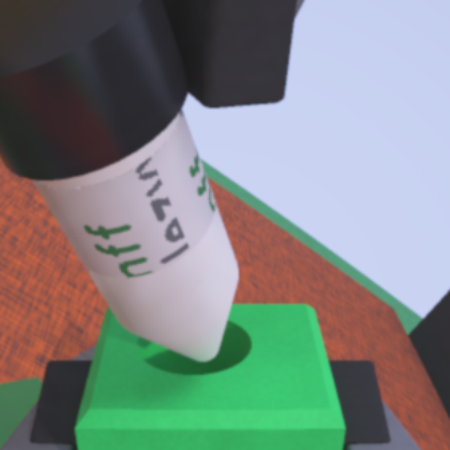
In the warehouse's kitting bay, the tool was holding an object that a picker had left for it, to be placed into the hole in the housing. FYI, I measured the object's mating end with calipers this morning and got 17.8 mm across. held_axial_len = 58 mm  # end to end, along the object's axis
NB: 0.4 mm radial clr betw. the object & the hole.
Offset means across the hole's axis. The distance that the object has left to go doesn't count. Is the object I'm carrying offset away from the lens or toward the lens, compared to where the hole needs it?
It's offset toward the lens.
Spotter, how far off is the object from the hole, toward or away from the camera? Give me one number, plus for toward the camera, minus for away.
+6.1 mm
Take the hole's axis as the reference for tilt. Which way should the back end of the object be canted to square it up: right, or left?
It should be canted right.
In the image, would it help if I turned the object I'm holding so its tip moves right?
No
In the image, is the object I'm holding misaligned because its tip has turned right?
Yes
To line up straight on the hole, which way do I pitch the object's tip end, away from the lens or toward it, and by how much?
Toward the lens, 24°
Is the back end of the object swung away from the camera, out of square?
No
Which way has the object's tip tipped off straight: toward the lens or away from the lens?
Away from the lens, by 24°.
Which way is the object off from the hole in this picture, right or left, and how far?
Right, 1.6 mm
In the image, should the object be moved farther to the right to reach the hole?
No
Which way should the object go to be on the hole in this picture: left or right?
left
